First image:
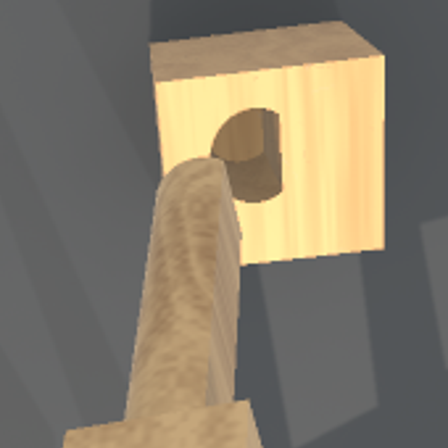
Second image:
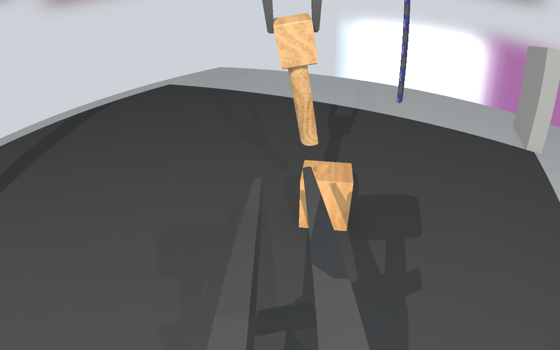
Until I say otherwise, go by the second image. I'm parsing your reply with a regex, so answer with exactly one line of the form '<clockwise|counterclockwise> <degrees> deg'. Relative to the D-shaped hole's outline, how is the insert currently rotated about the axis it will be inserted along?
counterclockwise 10 deg

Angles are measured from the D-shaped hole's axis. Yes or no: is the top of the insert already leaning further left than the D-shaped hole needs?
yes

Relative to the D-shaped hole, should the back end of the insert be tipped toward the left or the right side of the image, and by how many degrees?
Toward the right side, 8 degrees

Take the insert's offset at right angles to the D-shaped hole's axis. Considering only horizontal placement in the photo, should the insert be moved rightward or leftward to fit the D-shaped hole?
It should be moved rightward.

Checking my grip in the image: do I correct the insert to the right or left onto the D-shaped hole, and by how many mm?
Right, 12.2 mm

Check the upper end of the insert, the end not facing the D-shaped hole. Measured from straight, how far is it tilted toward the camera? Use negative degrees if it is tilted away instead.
15°
